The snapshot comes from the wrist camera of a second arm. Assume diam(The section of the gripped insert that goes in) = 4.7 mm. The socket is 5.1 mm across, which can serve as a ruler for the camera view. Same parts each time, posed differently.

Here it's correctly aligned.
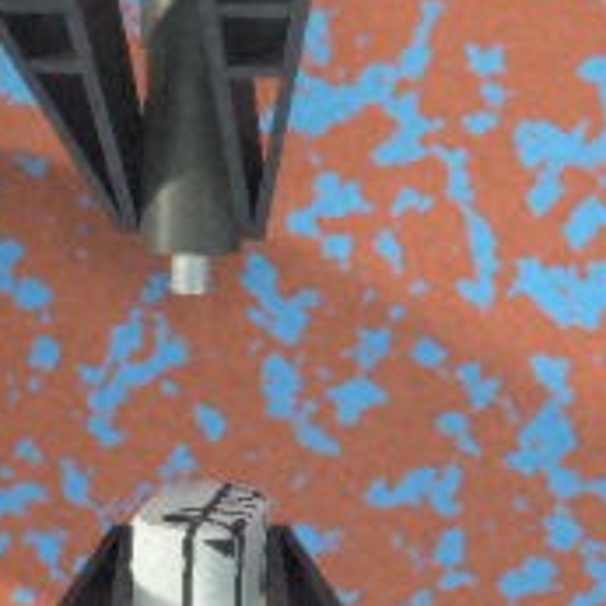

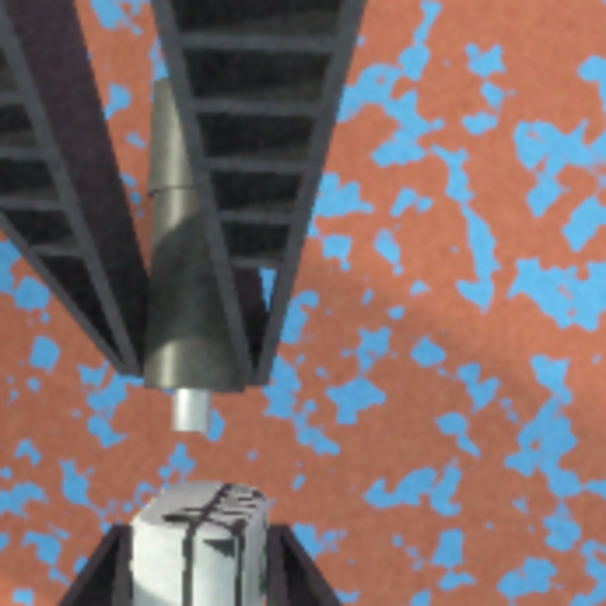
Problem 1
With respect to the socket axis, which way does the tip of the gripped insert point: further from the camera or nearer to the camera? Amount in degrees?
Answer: Nearer, 12°
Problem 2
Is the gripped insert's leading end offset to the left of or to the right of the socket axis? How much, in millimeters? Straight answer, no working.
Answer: Right, 0.8 mm
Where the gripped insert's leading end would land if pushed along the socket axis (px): (188, 526)

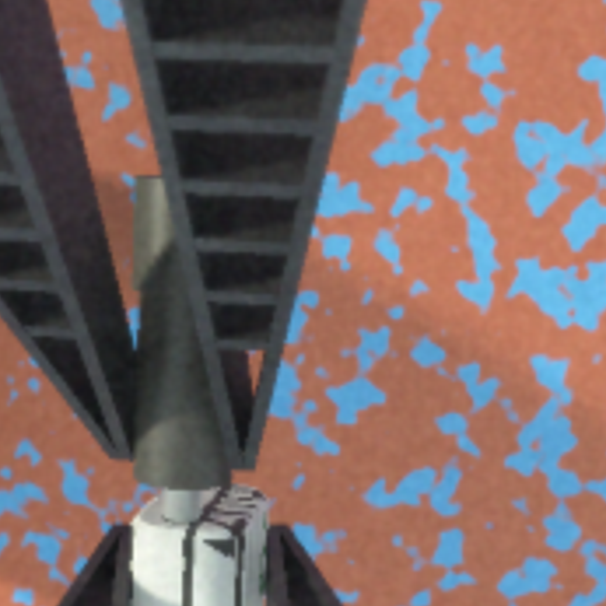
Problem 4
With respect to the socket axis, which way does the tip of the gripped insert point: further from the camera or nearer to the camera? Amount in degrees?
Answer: 0°
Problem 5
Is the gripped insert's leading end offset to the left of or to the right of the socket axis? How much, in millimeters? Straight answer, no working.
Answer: 0.0 mm
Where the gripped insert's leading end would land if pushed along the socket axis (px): (181, 518)

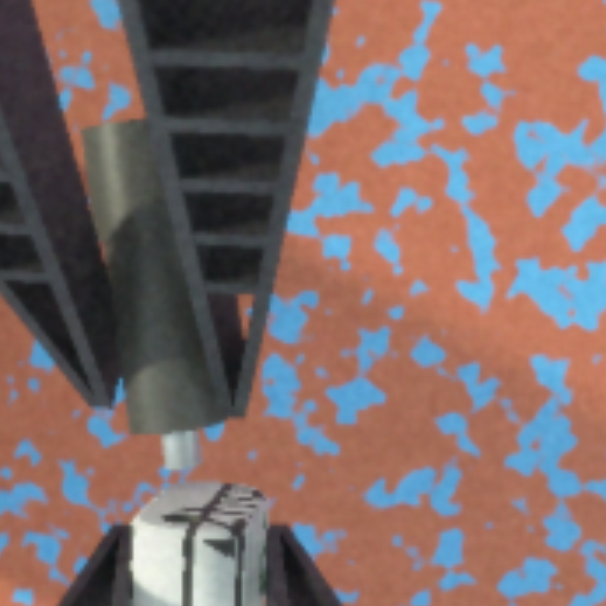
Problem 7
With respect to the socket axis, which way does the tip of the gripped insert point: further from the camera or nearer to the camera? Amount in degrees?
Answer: Nearer, 4°
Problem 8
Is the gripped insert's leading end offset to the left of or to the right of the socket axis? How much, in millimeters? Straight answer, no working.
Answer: Right, 0.1 mm
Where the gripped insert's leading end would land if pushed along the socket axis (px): (182, 520)

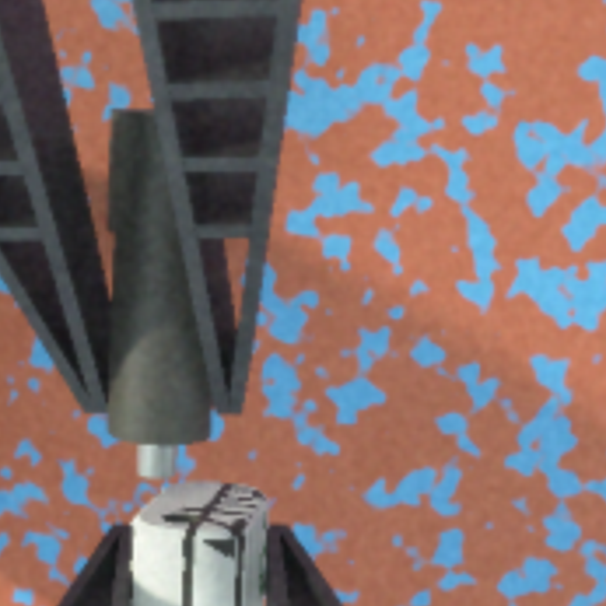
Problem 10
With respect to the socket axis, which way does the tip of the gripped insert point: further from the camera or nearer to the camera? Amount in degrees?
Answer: Further, 2°
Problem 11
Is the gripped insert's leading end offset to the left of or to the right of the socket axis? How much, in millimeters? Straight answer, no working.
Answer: Left, 3.2 mm
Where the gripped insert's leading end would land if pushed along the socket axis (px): (155, 536)

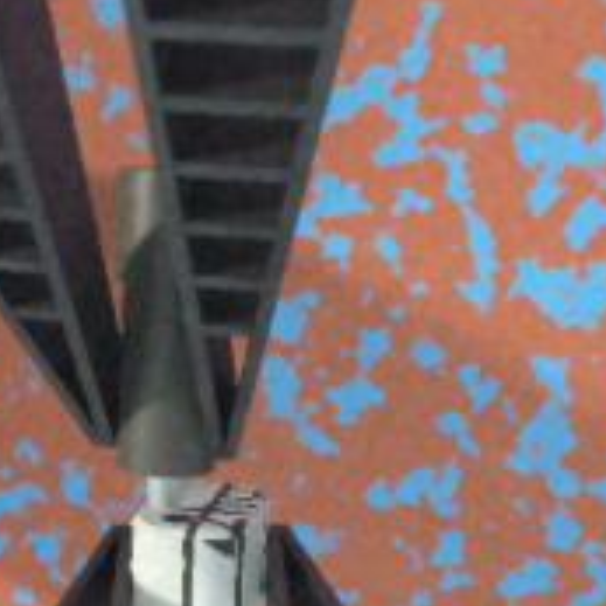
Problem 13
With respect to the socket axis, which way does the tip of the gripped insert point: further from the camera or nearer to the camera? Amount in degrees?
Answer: 0°
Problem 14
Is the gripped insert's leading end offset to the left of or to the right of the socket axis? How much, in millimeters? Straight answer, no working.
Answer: Left, 2.2 mm
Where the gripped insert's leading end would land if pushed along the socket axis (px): (164, 513)

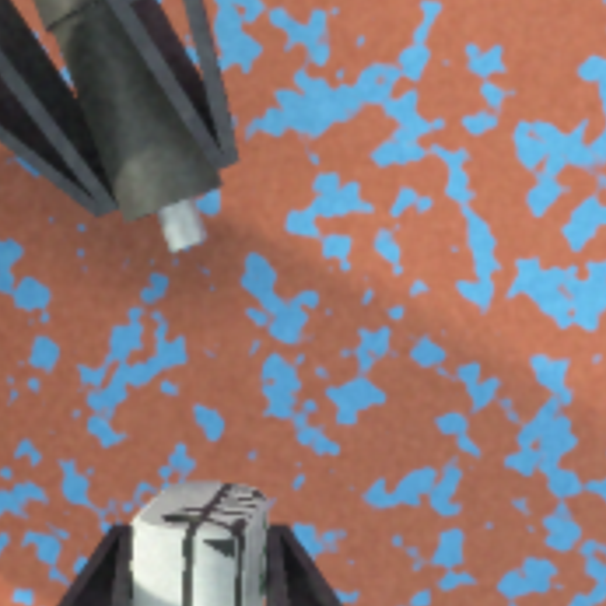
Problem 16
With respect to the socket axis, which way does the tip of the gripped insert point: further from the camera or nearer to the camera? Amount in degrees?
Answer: Nearer, 4°
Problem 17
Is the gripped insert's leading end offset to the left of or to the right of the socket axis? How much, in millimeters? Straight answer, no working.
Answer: Left, 0.2 mm
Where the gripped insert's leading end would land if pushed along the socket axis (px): (179, 531)

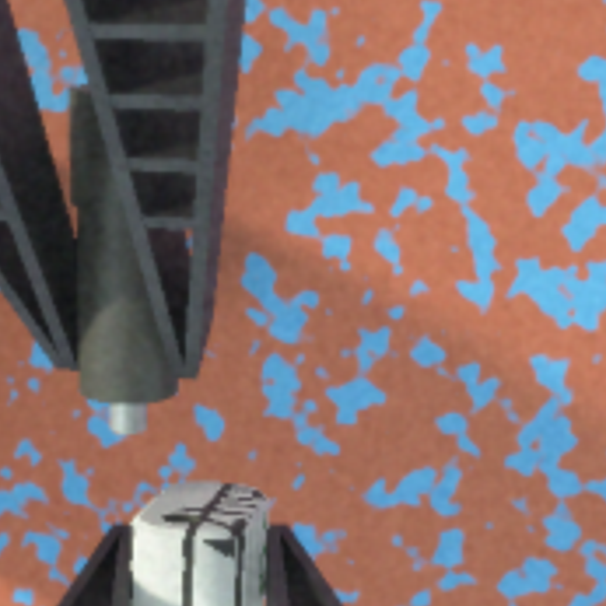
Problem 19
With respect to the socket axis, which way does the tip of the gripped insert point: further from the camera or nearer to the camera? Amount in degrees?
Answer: Further, 7°
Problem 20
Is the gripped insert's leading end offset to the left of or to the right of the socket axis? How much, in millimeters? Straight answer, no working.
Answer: Left, 7.1 mm
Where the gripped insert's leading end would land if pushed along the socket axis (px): (126, 510)
